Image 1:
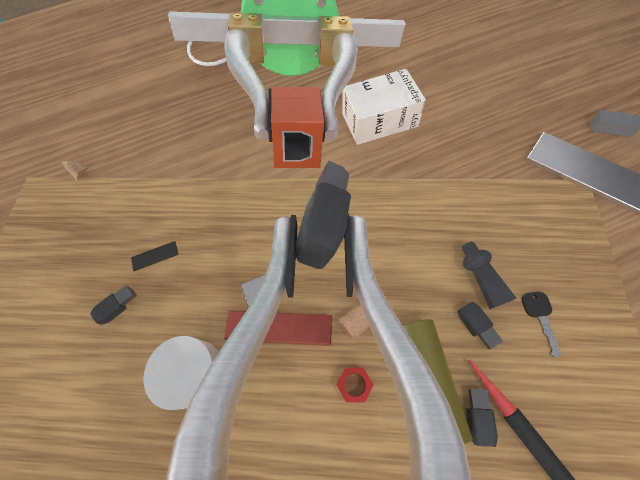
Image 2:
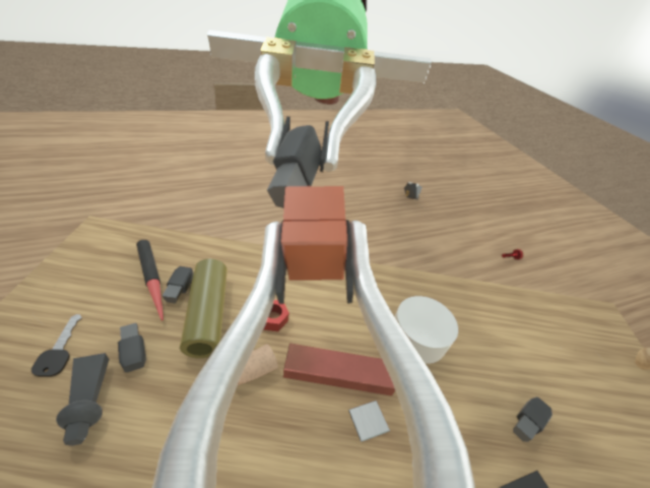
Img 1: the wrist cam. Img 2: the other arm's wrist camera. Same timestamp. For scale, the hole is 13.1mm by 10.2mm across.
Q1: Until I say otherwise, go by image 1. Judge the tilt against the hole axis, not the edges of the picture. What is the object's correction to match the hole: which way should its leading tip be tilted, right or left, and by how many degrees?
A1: Left, 15 degrees
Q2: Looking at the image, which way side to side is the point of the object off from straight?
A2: Right
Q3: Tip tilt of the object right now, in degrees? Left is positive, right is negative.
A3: -15°
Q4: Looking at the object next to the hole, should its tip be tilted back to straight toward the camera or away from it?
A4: Its tip should be tilted back toward the camera.
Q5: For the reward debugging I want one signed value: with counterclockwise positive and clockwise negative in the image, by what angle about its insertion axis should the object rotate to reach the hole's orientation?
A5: 17°
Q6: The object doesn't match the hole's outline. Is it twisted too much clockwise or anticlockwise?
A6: clockwise
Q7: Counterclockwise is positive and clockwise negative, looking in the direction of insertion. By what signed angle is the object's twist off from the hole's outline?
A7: -17°
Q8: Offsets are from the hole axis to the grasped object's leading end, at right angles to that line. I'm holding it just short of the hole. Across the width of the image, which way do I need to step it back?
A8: To the left.
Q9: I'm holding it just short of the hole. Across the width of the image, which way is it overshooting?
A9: To the right.
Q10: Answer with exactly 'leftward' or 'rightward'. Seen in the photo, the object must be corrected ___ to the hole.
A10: leftward
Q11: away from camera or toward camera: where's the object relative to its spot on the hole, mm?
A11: away from camera, 7 mm
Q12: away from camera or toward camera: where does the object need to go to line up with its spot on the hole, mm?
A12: toward camera, 7 mm
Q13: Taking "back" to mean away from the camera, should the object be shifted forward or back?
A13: forward
